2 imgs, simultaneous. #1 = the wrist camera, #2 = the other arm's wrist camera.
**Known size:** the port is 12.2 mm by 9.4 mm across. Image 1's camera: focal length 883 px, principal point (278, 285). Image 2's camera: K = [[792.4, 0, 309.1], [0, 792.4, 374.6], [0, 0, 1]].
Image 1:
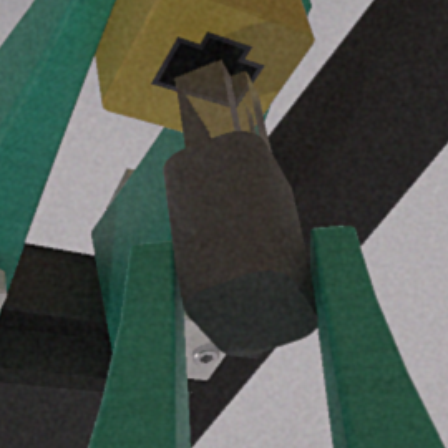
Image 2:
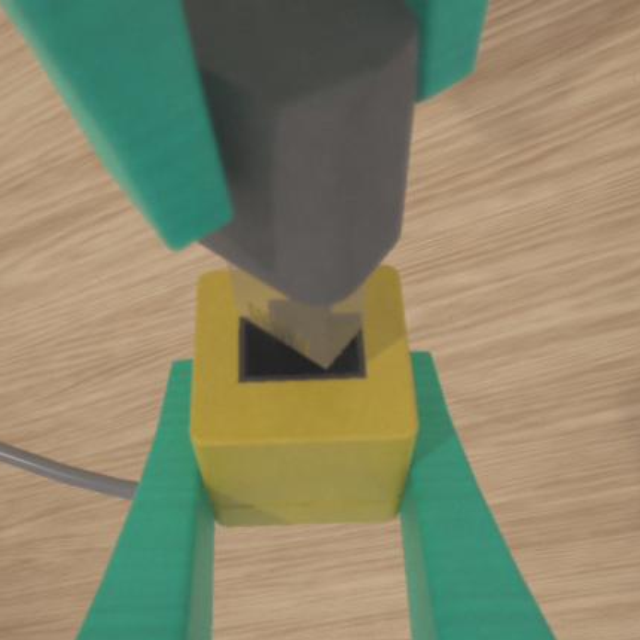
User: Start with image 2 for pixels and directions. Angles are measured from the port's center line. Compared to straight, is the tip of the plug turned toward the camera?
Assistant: No
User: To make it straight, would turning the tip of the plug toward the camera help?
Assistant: Yes
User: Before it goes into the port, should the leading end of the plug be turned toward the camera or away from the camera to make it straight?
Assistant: toward
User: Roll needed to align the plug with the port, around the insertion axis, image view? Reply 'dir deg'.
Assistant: ccw 39.0
